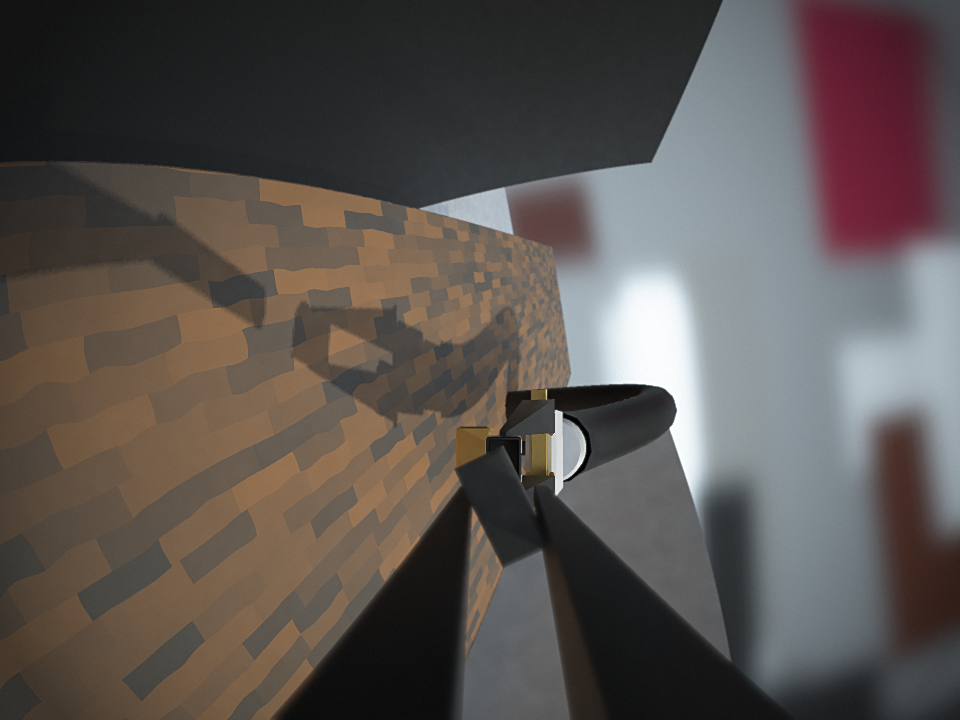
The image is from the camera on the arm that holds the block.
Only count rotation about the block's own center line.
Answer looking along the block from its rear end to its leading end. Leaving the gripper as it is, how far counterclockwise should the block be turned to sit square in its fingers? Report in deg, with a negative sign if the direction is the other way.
-25.8

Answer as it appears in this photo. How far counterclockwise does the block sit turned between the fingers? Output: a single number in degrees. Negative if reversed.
+25.8

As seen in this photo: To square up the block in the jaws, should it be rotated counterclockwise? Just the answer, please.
No
